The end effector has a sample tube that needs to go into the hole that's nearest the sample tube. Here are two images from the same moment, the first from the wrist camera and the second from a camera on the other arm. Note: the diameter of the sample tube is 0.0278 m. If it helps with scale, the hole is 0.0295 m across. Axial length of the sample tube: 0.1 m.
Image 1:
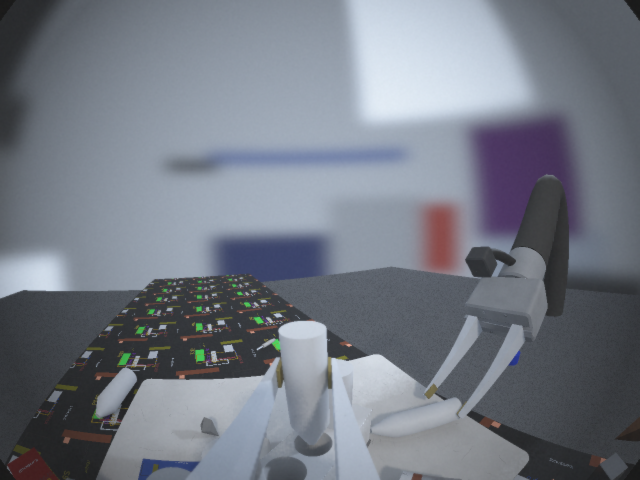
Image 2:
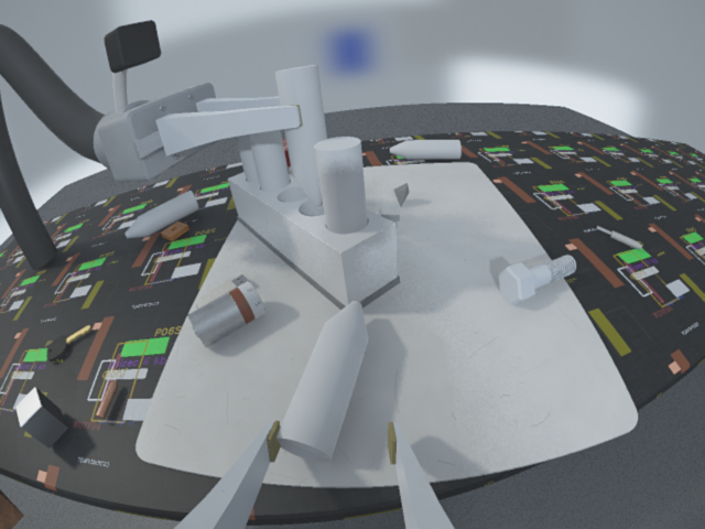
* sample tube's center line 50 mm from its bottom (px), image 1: (307, 395)
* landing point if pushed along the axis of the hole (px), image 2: (317, 205)
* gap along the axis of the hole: 2.0 mm
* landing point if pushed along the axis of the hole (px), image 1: (311, 443)
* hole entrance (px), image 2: (317, 206)
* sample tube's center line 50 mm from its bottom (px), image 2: (306, 139)
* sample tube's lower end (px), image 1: (311, 442)
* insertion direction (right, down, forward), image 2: [0.10, 0.79, 0.61]
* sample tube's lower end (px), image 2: (317, 203)

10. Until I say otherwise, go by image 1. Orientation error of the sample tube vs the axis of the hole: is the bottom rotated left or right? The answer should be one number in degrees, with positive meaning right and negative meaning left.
1
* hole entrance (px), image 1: (313, 442)

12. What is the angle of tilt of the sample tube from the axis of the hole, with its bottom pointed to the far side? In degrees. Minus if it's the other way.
0
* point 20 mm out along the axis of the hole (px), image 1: (312, 426)
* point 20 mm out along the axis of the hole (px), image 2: (313, 182)
